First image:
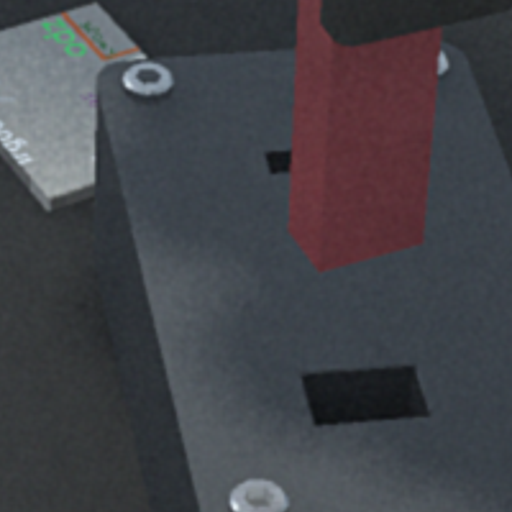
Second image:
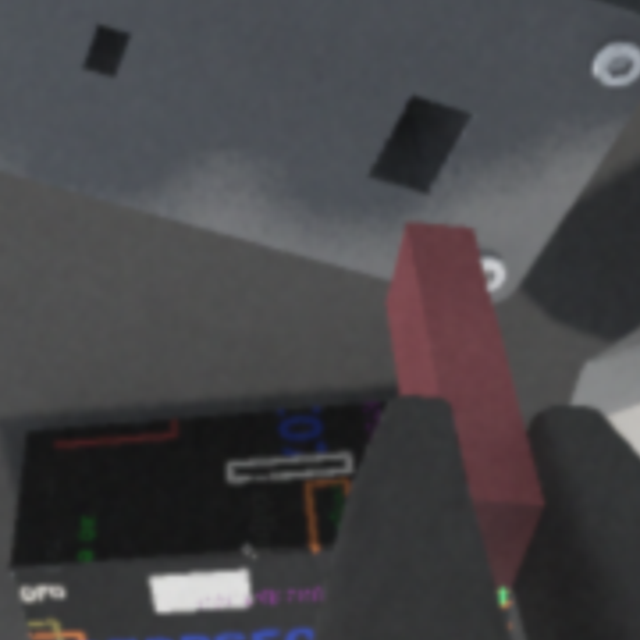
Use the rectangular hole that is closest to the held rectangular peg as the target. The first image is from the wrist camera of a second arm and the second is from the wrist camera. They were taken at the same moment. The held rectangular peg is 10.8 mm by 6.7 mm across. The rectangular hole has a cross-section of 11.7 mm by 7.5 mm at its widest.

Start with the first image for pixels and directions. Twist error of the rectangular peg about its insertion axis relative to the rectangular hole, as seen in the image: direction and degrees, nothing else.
counterclockwise 15°
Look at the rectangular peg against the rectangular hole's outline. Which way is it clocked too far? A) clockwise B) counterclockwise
B
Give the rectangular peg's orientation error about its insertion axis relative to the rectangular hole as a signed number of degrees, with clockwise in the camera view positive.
-15°
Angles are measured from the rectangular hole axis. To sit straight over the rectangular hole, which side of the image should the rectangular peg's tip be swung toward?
Left
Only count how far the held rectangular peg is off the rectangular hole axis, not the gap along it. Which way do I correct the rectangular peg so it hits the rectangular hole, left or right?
right
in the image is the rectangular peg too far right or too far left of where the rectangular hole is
too far left
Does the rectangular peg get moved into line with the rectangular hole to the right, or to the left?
right
